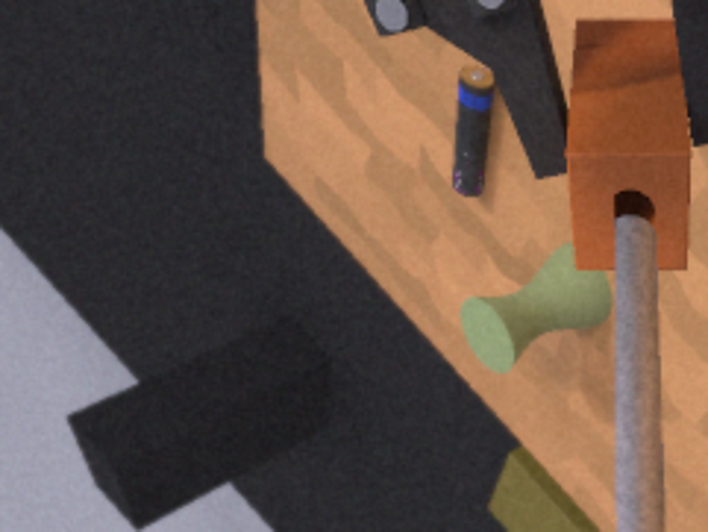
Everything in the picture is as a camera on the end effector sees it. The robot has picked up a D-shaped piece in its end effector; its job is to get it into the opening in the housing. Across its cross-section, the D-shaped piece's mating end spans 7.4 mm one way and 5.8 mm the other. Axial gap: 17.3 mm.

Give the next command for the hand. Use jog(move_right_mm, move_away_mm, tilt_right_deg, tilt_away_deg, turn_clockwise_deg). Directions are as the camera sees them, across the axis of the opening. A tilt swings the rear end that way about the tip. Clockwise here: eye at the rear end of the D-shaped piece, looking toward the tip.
jog(0.0, 5.9, 0, -11, 0)
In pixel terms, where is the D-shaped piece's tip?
[630, 238]
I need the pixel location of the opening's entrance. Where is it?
[630, 215]
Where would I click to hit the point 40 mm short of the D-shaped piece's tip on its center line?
[633, 468]
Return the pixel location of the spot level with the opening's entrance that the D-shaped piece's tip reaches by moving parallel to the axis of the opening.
[629, 178]
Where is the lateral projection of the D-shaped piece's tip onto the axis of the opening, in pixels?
[631, 276]
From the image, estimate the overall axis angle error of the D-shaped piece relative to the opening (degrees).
11 degrees
